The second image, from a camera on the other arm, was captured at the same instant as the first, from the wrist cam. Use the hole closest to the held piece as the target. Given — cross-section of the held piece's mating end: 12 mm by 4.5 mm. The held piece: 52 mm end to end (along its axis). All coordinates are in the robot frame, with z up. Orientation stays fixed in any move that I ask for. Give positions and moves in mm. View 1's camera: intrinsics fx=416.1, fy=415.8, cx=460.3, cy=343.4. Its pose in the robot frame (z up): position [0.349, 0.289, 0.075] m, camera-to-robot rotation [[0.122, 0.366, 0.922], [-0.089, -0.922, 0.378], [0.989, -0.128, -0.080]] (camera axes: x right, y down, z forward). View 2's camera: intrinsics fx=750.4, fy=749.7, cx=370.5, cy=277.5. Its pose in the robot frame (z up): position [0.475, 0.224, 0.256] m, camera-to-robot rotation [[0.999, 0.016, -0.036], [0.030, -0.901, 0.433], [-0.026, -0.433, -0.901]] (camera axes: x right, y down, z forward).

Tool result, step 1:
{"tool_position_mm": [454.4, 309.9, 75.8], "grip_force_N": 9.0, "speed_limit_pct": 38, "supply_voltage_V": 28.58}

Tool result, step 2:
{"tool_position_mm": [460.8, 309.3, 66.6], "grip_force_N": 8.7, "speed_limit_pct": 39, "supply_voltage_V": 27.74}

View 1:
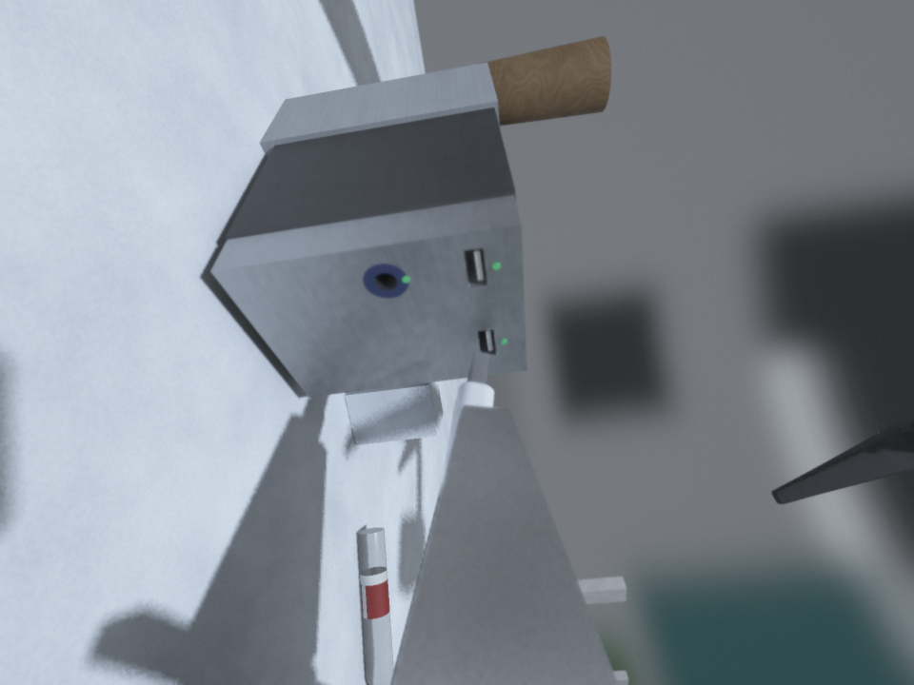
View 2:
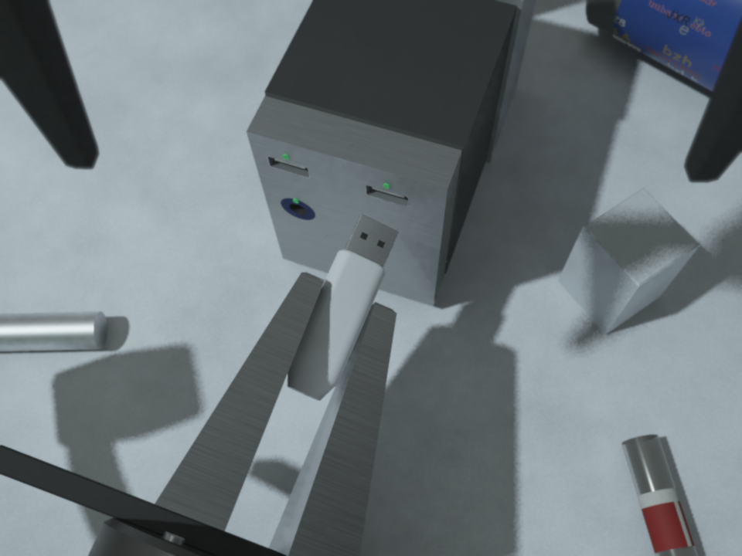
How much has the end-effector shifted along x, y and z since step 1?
[6.4, -0.6, -9.2]

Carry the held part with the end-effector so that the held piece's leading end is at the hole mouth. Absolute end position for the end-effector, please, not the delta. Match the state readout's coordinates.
[463.0, 316.8, 70.0]

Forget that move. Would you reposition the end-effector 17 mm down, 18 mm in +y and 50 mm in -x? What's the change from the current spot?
[-50.0, 18.0, -17.0]
